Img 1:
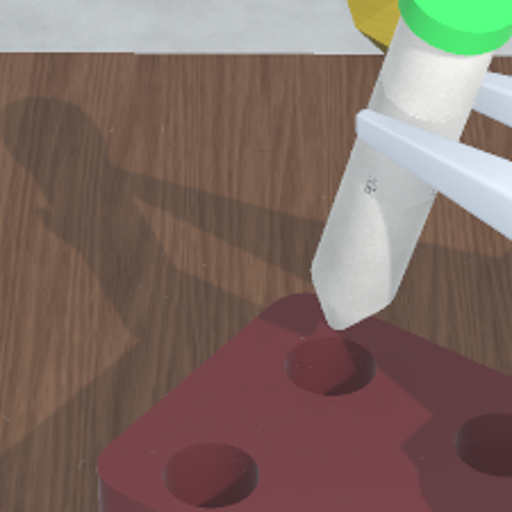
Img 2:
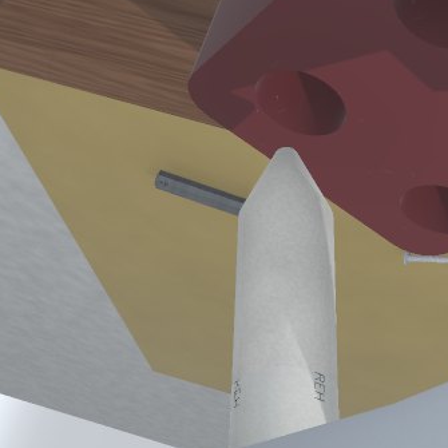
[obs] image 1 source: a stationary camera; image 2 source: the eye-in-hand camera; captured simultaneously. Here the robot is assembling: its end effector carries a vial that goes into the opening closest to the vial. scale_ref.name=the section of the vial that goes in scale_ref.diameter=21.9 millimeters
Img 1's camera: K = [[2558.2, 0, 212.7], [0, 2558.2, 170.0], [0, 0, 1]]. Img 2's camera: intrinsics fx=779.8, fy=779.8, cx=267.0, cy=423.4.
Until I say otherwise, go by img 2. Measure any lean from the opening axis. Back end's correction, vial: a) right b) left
b

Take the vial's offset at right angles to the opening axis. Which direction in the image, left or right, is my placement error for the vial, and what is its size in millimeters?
Right, 0.9 mm

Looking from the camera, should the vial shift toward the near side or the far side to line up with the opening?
Far side

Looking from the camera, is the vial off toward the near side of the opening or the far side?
Near side

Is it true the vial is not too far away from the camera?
Yes

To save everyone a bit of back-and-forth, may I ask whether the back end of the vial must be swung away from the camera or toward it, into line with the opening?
Away

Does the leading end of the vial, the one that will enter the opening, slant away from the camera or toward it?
away
